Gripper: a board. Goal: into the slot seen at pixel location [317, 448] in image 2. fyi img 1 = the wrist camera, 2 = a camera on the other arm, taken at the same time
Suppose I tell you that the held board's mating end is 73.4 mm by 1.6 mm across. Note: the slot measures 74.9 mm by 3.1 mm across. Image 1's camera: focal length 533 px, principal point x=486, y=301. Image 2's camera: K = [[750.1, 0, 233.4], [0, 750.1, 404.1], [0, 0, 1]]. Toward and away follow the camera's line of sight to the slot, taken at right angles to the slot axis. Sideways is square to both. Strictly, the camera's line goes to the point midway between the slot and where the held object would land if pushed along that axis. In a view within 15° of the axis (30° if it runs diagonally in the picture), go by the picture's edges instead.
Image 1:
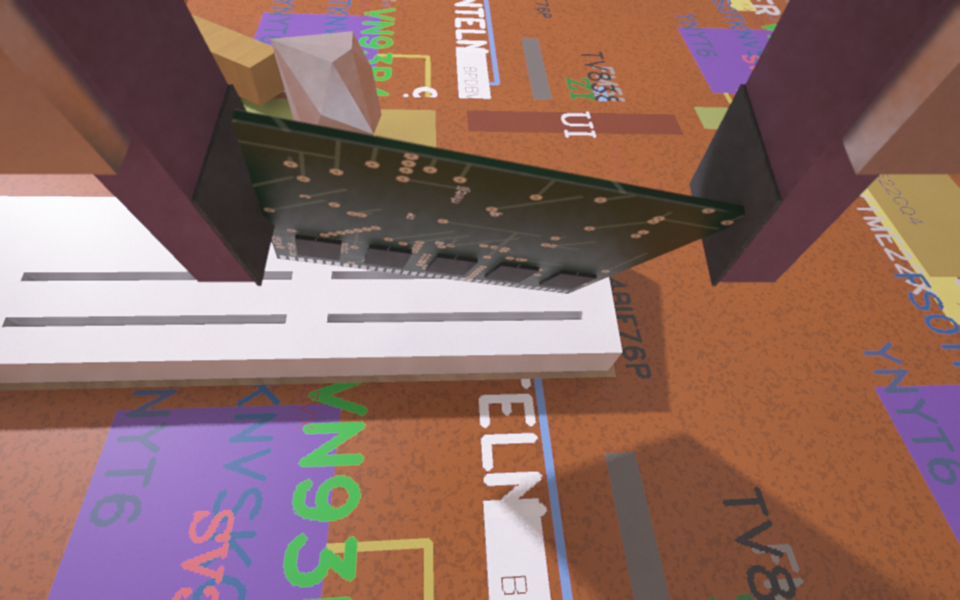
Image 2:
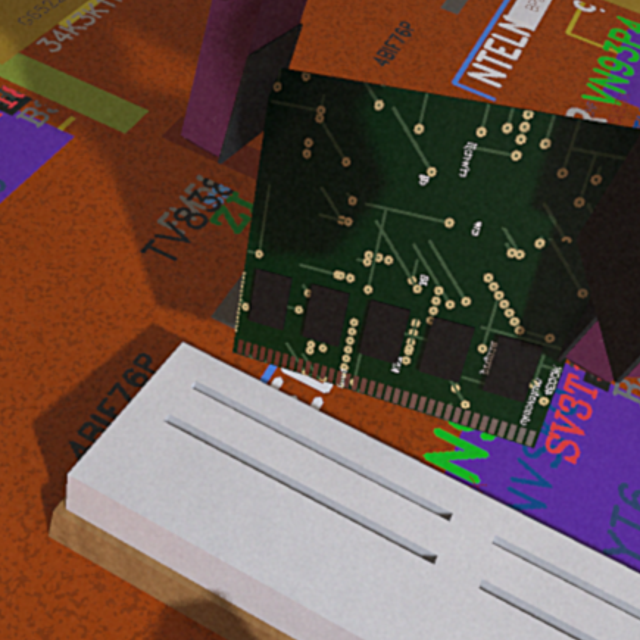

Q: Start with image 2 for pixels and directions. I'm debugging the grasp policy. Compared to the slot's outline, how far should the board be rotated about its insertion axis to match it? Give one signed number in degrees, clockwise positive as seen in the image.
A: -3°
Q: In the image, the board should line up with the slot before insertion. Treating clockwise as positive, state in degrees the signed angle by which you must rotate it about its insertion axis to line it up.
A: -3°
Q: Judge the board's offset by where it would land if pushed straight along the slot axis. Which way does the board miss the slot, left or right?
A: right
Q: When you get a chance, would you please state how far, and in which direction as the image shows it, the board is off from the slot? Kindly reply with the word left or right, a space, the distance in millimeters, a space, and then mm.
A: right 7 mm
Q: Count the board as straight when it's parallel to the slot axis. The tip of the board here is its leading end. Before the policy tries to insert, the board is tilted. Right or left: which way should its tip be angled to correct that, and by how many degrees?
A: Left, 11 degrees
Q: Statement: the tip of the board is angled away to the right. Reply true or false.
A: true
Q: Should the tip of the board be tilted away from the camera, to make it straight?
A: Yes
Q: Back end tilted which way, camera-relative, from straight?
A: Away from the camera.
